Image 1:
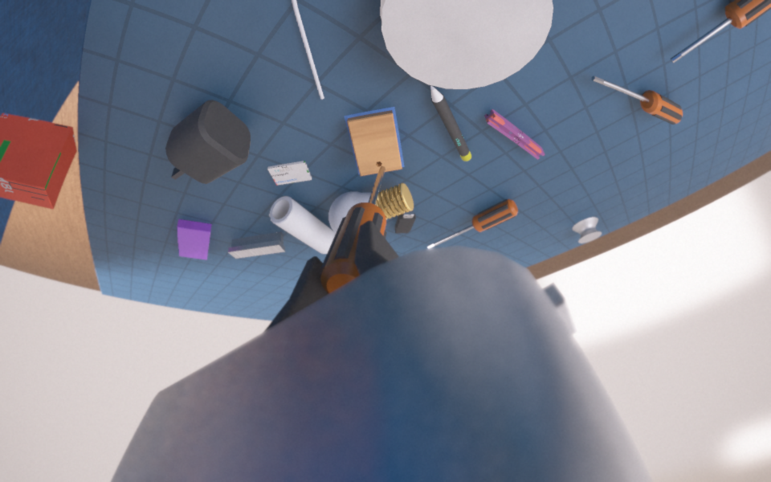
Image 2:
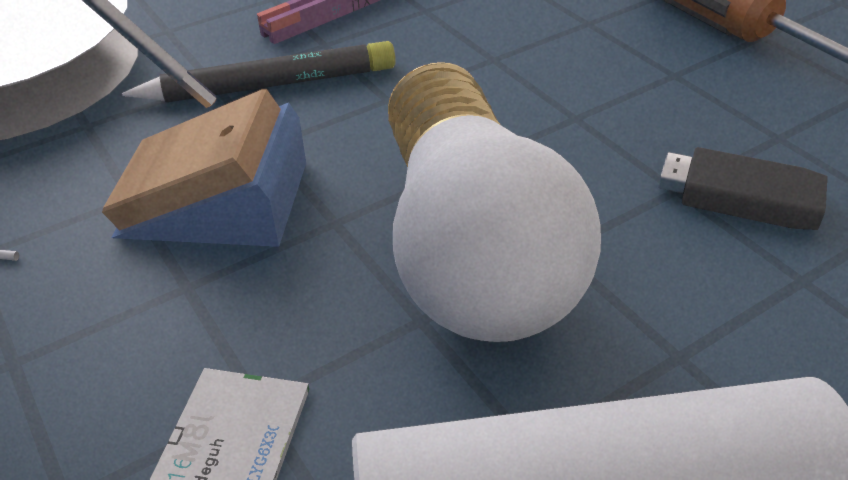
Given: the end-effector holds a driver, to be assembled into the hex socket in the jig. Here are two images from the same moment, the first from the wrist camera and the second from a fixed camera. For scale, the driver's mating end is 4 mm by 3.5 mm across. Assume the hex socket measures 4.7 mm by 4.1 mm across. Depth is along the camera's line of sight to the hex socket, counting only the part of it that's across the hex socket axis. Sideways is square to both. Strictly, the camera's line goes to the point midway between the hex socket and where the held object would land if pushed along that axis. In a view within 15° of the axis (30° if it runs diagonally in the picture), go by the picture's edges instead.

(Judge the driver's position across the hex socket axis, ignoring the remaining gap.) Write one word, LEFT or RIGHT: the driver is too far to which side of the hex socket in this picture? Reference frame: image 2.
RIGHT

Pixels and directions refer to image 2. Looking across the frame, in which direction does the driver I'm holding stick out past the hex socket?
To the right.

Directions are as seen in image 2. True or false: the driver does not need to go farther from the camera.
True

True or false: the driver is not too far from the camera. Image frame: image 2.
False

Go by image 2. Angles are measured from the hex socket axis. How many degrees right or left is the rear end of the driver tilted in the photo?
10.8° left.

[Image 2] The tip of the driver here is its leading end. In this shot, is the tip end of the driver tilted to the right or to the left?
It's tilted to the right.
